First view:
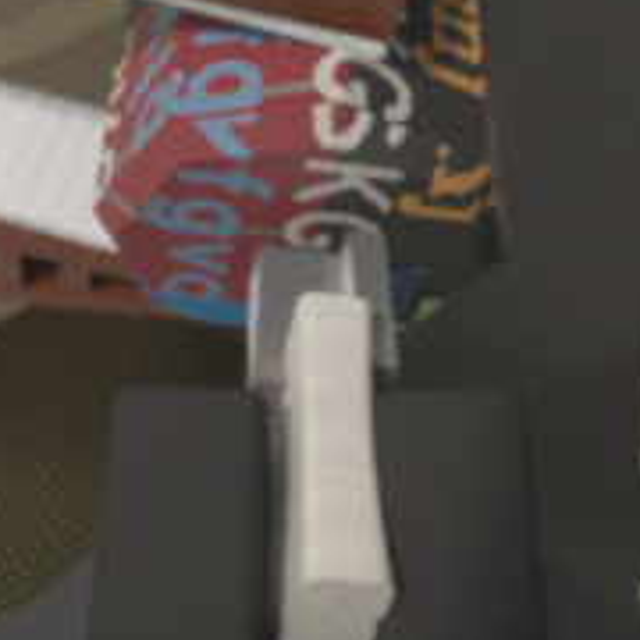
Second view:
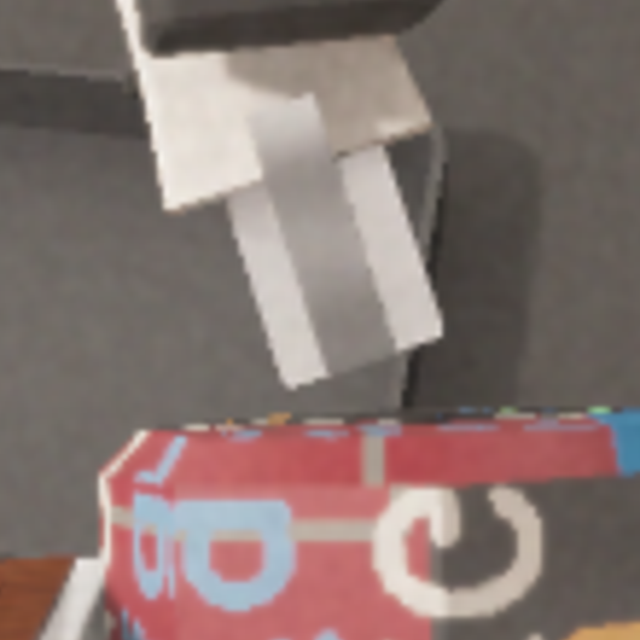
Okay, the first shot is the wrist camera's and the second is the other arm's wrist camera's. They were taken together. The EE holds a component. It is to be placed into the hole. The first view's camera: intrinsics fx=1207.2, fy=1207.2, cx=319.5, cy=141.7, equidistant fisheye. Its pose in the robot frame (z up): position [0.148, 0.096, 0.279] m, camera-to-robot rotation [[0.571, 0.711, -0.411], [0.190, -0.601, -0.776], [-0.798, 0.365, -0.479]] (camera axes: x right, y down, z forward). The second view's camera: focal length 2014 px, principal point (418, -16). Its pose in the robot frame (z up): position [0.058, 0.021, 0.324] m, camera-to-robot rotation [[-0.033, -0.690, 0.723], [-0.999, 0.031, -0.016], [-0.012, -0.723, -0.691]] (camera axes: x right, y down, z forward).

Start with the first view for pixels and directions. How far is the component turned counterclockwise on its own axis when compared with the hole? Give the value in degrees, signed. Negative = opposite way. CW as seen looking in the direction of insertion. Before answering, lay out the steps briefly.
Across its tip, its midline runs from (257, 261) to (367, 276)
Matched to the hole, that would run from (257, 262) to (368, 275)
So it's rolled about 1° clockwise
So: -1

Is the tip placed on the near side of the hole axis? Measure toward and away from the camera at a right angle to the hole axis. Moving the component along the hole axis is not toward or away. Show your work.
The first view: tip at (313, 268), hole at (324, 266)
The second view: tip at (364, 363), hole at (447, 418)
Let g be the gap along the axis, d the offset away from the first view's camera, and s the offset to the right in the first view
s ≈ -0.9 mm
In the first view it looks 0.2 mm out along the axis: 0.85 g + 0.53 d = 0.2
In the second view it looks -4.0 mm across the axis (right is positive): 0.98 d - 0.2 s = -4.0
Solving: g = 2.9 mm, d = -4.3 mm
So: Yes

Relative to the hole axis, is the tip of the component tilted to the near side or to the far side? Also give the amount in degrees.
16° to the far side

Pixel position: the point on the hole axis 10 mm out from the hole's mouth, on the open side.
(322, 382)

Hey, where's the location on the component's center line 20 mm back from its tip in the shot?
(319, 486)

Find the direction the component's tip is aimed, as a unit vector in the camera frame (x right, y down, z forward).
[-0.02, -0.58, 0.81]

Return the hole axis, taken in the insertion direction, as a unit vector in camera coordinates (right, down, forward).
[0.02, -0.79, 0.62]

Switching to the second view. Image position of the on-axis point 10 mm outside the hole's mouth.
(440, 220)

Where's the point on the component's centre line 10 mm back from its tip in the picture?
(303, 173)

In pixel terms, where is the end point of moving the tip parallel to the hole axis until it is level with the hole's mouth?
(366, 422)

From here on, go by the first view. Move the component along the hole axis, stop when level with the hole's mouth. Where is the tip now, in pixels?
(314, 235)
